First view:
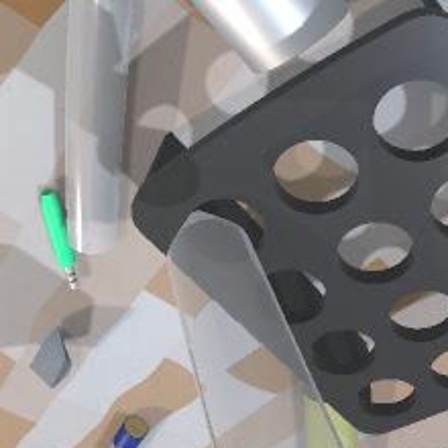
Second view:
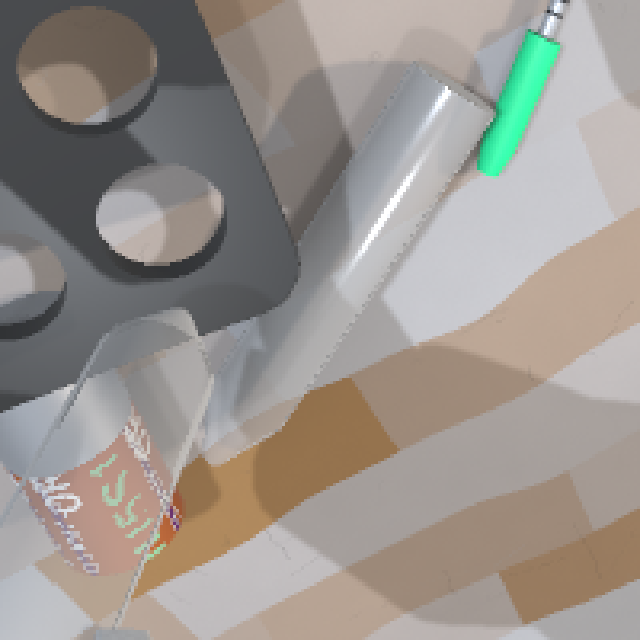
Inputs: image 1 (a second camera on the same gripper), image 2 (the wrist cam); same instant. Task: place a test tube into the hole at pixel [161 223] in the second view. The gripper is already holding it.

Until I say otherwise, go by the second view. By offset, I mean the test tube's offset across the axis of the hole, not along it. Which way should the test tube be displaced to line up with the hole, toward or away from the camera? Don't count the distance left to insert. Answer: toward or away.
toward
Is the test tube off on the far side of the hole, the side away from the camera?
Yes
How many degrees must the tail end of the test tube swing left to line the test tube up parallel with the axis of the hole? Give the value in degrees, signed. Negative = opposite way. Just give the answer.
-19
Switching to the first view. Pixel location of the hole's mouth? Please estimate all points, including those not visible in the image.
[225, 232]
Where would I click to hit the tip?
[197, 219]
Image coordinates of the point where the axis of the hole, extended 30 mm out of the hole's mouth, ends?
[211, 306]
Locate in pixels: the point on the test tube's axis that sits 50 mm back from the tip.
[241, 349]
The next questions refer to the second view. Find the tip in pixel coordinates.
[178, 320]
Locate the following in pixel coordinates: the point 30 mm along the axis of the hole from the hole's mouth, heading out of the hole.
[180, 306]
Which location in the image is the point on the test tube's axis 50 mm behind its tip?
[94, 496]
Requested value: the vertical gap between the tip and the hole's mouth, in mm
11 mm
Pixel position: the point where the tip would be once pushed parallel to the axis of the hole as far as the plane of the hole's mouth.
[171, 289]
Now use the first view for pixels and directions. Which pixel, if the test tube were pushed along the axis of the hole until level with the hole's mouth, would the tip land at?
[204, 195]
